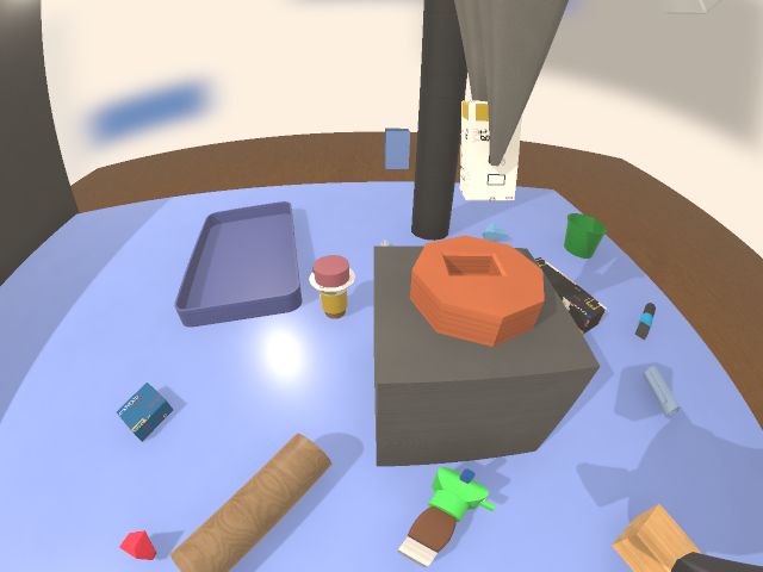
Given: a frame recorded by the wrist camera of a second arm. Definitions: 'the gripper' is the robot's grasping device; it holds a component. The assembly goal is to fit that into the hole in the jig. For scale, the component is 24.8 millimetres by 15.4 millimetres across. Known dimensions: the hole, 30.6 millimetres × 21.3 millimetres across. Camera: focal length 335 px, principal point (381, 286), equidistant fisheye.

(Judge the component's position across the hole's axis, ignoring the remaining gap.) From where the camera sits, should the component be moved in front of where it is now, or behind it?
behind

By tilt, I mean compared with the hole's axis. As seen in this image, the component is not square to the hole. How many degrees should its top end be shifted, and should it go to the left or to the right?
5 degrees, to the right
